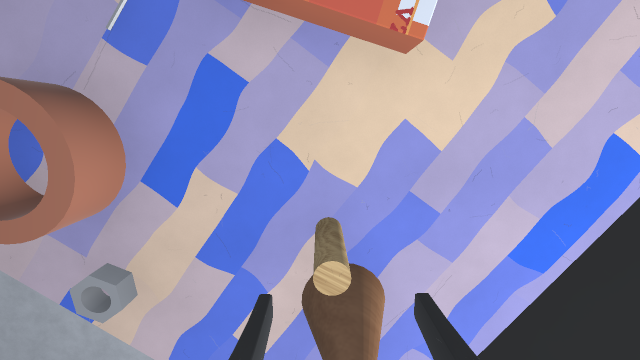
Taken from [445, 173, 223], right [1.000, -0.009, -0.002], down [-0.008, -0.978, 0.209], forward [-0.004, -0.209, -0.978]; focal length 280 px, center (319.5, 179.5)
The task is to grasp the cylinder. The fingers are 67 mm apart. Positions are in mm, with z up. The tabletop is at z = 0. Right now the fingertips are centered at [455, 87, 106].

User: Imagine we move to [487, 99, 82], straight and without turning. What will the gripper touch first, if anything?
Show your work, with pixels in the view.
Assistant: Path of the gripper's tip: [343, 304] to [397, 256]
Height above the table: 106 mm to 82 mm
Nothing is in the way.
Answer: Nothing

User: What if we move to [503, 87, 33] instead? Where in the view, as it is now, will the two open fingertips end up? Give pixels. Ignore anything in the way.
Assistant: [355, 240] and [447, 239]

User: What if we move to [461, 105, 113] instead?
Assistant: [282, 280] and [436, 279]

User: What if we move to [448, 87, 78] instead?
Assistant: [268, 273] and [385, 272]
